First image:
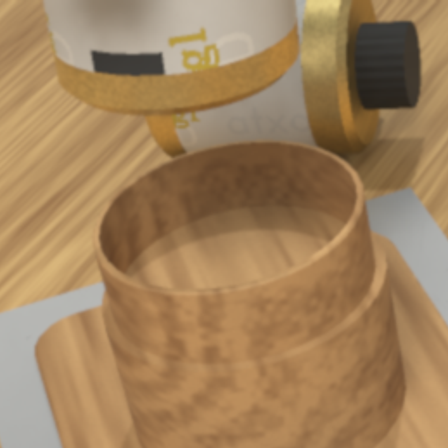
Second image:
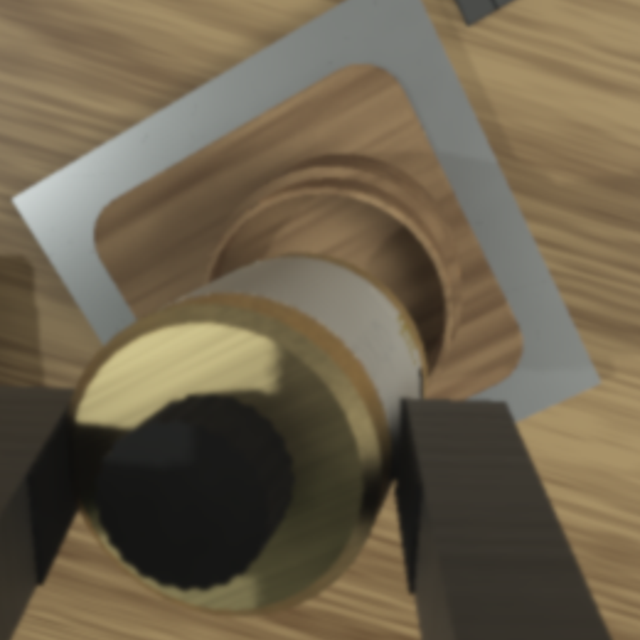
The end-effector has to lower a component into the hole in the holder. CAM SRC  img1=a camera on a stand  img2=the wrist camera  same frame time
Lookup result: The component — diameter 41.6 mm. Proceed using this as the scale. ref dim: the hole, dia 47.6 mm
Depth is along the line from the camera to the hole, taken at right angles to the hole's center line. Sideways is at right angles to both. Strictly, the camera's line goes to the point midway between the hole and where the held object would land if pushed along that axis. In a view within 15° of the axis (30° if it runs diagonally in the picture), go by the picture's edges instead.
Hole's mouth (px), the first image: x=227, y=211
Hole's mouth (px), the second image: x=324, y=317
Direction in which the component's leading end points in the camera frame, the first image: [0.08, 0.83, 0.55]
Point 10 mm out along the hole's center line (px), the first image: x=216, y=164
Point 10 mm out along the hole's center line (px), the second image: x=319, y=330
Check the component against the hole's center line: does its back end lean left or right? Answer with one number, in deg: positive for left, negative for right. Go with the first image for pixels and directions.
-4.9
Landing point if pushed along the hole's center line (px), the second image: x=325, y=330
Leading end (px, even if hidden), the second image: x=307, y=373
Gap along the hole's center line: 28.8 mm
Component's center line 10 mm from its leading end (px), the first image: x=172, y=13
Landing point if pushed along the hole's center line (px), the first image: x=213, y=212
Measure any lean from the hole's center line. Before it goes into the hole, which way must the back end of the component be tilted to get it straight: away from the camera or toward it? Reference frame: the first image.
The back end must be tilted 4.8° toward the camera.
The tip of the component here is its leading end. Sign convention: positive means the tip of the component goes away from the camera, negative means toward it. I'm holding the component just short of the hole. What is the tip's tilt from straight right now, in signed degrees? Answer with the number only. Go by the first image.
-4.8
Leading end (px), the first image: x=180, y=70
